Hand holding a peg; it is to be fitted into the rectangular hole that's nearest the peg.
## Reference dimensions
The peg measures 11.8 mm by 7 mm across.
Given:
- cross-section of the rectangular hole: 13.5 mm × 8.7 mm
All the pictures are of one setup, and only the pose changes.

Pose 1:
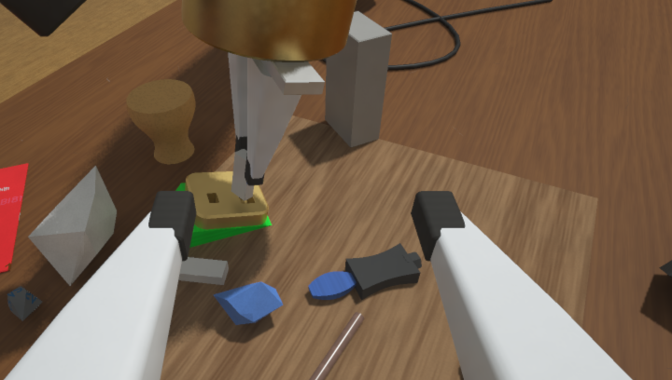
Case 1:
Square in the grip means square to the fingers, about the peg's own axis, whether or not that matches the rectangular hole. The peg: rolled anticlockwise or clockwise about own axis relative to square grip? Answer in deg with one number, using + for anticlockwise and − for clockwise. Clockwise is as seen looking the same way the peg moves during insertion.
29

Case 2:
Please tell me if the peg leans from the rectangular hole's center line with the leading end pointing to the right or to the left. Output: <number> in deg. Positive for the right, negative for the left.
2

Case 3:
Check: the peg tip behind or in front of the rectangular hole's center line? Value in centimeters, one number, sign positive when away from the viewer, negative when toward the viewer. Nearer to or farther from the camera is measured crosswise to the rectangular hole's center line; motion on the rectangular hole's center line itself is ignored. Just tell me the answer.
-0.67
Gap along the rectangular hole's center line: 0.65 cm

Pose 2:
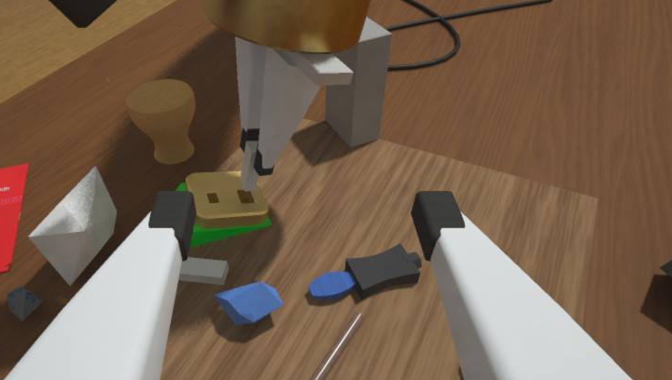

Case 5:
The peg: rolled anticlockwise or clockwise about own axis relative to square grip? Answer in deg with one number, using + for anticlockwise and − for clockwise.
-7

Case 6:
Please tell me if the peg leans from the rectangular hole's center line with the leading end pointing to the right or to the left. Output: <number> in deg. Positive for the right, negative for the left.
0

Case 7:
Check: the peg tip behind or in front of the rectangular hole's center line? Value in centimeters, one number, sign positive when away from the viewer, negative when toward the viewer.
0.00
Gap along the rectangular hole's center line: 0.88 cm

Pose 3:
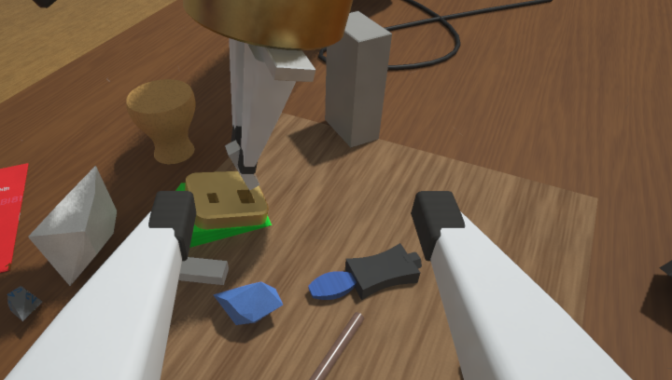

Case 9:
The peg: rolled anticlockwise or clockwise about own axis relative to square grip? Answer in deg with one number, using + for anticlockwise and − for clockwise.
2

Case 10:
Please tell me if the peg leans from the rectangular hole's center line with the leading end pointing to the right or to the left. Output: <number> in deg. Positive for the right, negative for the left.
33

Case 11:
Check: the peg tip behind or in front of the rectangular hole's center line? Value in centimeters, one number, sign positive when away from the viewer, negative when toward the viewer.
0.04
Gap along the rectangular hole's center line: 1.10 cm

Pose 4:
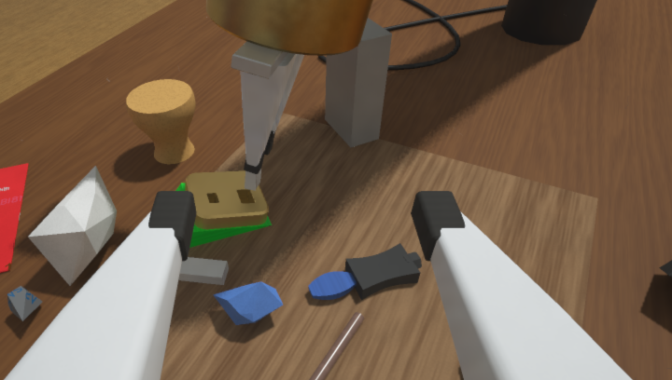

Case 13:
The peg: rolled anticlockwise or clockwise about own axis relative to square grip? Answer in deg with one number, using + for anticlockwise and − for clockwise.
0

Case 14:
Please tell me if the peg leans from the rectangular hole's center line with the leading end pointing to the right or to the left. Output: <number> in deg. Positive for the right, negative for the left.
5

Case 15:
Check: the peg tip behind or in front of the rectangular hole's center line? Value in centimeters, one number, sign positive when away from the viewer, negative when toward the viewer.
0.38
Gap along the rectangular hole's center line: 0.65 cm

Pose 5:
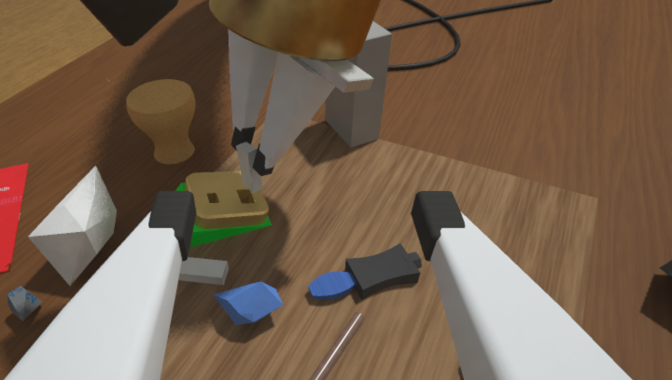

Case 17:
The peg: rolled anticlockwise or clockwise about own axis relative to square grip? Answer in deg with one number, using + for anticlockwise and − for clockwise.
2

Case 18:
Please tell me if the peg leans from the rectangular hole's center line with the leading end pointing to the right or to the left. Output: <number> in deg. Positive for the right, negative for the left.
17

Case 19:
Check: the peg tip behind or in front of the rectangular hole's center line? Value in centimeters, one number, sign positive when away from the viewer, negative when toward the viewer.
0.14
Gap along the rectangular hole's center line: 0.73 cm

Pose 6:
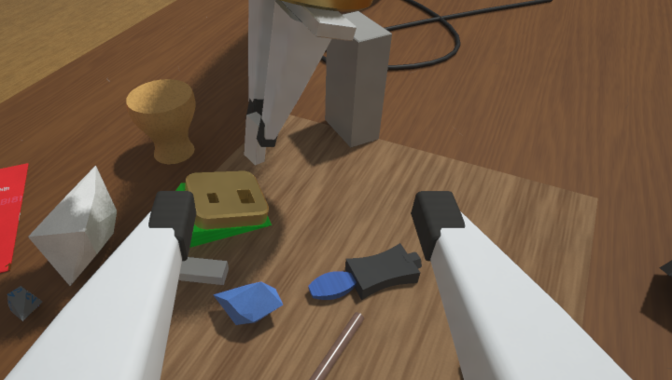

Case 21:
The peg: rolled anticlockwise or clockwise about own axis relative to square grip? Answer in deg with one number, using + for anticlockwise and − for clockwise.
19

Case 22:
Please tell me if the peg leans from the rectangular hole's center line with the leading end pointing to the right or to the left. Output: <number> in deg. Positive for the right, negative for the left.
5

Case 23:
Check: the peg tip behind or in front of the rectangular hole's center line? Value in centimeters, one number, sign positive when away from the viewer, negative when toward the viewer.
0.70
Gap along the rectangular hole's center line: 2.44 cm

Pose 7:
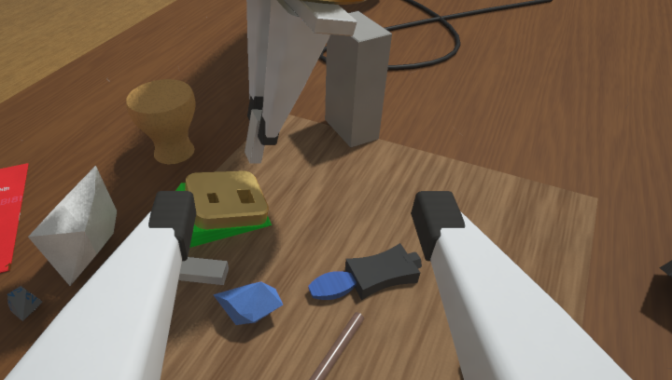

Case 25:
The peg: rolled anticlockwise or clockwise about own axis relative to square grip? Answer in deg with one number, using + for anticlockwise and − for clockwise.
0

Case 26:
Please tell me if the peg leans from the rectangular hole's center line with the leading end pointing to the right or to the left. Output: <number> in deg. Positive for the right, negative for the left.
0

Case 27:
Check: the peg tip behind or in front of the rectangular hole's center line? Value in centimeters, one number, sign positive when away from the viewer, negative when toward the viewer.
0.00
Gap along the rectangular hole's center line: 2.92 cm

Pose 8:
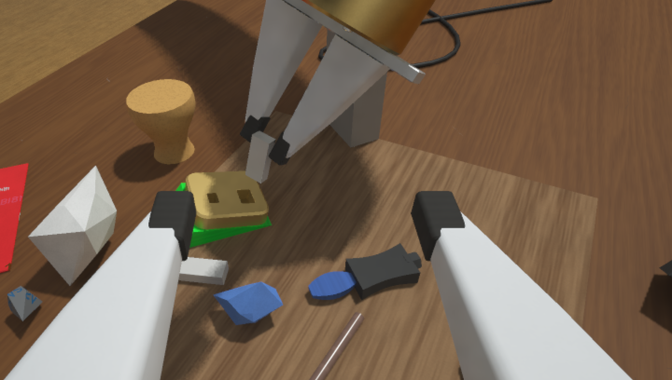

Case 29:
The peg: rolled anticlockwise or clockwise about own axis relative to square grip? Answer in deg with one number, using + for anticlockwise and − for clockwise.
4

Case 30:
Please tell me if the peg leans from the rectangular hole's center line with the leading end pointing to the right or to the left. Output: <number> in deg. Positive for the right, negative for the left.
0

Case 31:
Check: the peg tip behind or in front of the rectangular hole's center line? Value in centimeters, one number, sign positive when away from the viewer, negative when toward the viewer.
-0.01
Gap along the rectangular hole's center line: 1.62 cm
